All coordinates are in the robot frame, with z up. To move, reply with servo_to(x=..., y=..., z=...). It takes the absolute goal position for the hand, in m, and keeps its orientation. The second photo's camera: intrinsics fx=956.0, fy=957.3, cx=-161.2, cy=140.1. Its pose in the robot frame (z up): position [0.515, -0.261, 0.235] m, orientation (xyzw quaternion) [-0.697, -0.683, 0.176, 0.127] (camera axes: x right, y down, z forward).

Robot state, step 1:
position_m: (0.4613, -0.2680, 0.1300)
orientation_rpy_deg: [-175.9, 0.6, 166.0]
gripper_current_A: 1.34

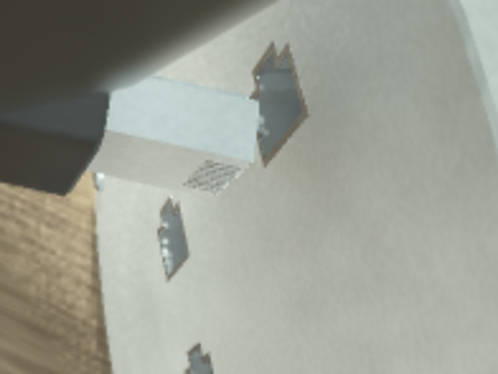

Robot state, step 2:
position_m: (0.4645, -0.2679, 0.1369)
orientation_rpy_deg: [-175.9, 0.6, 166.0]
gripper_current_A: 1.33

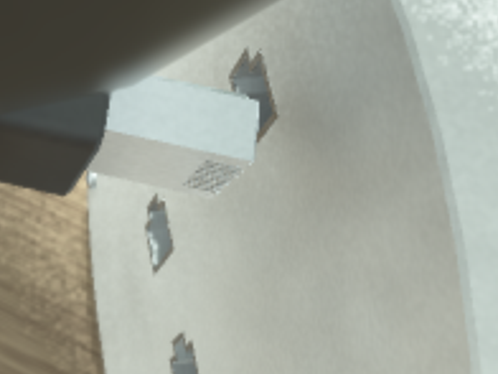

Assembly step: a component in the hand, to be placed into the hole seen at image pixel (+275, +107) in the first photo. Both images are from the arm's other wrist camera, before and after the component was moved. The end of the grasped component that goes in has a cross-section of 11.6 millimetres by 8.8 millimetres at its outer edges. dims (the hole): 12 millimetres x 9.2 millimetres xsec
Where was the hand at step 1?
(0.4613, -0.2680, 0.1300)
